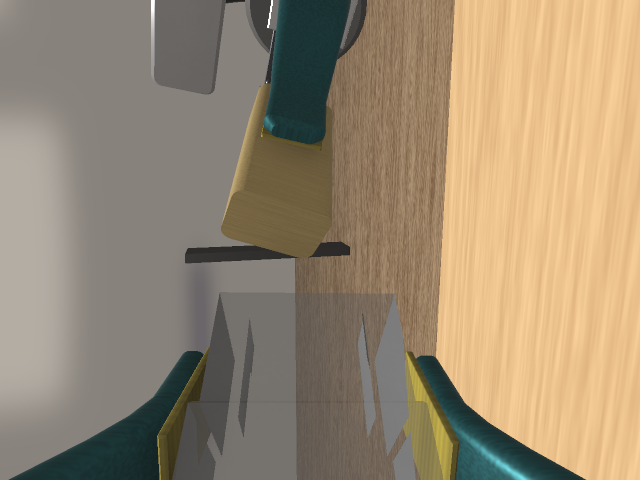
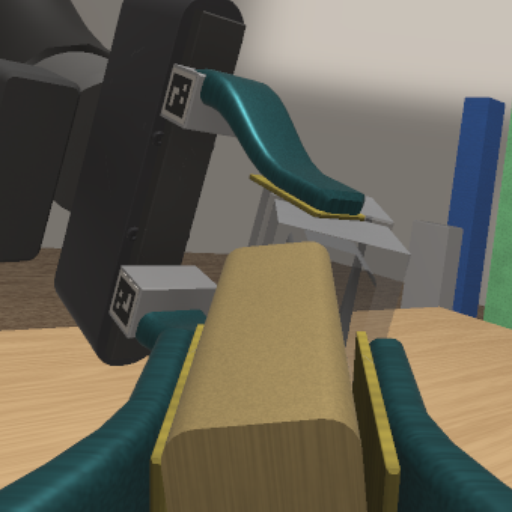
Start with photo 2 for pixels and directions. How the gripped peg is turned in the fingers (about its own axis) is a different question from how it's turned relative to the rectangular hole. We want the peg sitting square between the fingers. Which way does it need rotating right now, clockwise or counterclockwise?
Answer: It needs rotating clockwise, by 8°.
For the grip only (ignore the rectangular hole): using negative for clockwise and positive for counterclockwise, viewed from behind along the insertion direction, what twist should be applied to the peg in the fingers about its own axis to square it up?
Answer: -8°
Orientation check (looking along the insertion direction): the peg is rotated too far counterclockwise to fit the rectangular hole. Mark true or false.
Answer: True
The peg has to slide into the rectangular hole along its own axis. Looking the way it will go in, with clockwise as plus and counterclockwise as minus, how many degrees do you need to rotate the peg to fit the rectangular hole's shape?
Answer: +20°
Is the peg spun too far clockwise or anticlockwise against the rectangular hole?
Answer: anticlockwise
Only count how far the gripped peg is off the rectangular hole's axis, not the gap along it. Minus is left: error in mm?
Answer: -7.7 mm
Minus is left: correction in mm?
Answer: 7.7 mm
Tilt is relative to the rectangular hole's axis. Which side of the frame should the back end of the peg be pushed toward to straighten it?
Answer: Right
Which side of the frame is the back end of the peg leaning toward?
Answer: Left
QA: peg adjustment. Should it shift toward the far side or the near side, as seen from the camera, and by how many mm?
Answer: Far side, 13.0 mm
